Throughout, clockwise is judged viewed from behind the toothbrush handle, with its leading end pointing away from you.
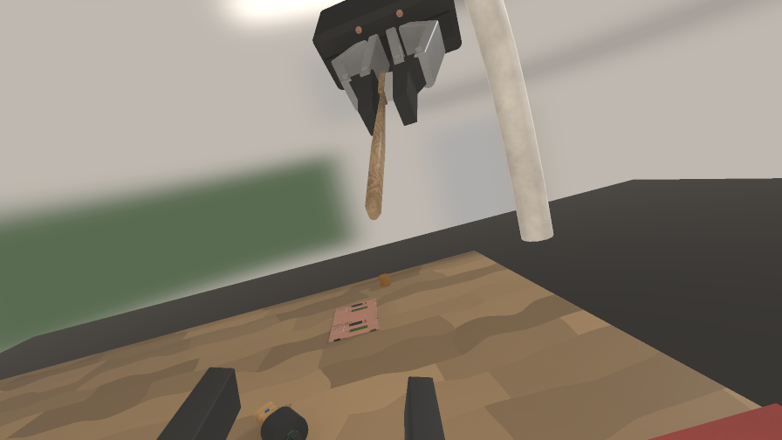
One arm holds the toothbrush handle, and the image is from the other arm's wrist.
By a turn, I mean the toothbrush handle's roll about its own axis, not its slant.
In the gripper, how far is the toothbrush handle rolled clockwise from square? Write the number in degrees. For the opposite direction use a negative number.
-8
